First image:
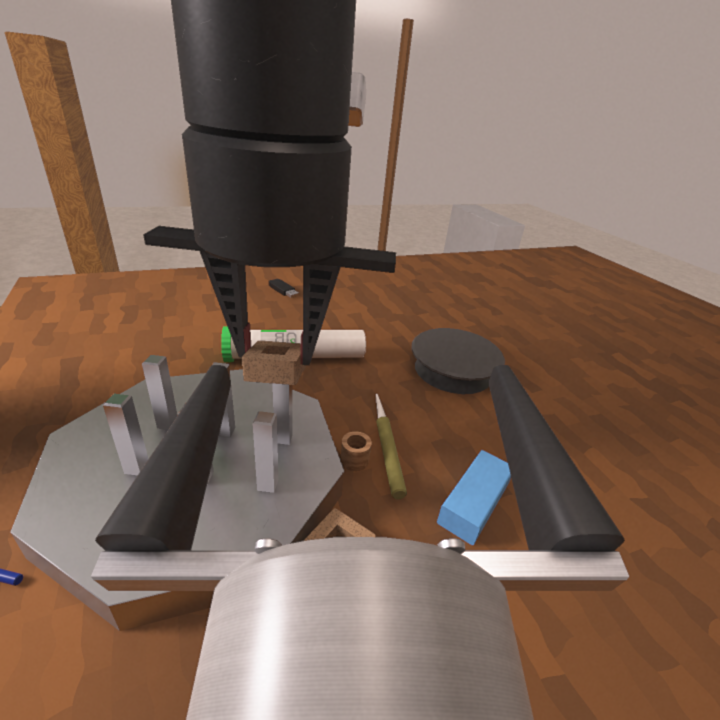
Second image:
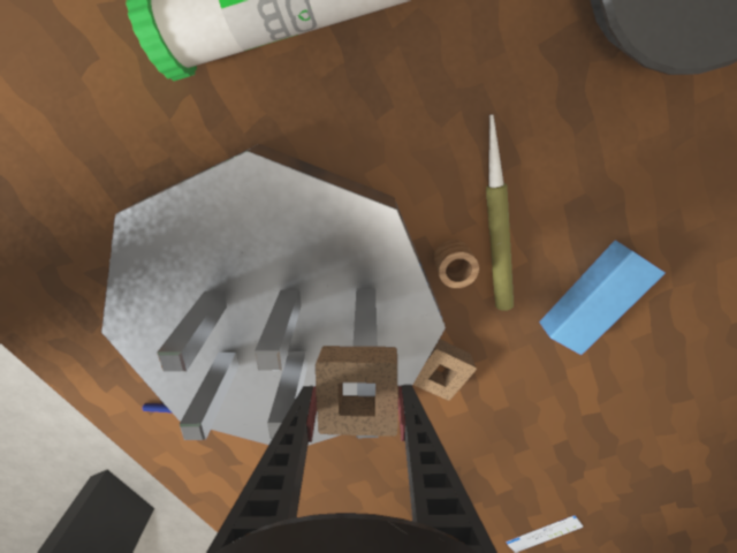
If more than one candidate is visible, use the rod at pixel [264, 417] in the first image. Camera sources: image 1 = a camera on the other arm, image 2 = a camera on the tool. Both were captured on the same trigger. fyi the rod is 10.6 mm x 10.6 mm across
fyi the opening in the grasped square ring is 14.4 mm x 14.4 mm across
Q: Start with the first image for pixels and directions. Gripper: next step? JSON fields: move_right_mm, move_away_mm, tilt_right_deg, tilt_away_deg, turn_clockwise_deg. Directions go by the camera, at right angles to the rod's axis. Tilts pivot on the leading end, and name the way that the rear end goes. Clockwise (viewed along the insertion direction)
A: {"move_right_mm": -7.4, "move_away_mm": -34.8, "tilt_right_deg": -1, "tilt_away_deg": -12, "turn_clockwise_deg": 0}
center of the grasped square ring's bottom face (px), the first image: [276, 373]
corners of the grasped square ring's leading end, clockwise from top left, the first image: [258, 362], [306, 365], [296, 385], [242, 381]
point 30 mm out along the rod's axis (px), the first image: [262, 372]
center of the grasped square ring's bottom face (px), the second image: [359, 380]
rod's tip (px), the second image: [367, 431]
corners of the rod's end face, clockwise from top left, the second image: [357, 425], [376, 424], [376, 437], [358, 438]
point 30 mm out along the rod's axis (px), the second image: [366, 490]
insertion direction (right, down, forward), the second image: [0.00, -0.44, 0.90]
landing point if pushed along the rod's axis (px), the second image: [360, 372]
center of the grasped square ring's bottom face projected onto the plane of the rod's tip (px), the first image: [276, 379]
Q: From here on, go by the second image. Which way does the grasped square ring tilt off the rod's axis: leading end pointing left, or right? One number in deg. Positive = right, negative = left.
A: 3
